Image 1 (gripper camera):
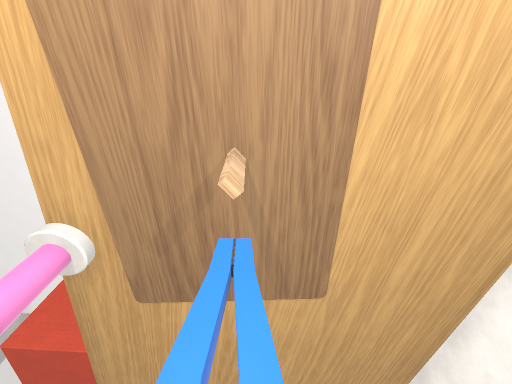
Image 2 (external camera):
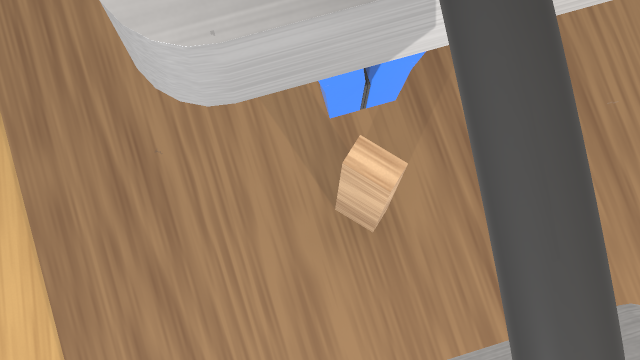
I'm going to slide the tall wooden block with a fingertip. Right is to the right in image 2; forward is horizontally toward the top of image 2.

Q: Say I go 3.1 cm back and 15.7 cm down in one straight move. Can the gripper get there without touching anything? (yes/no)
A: no
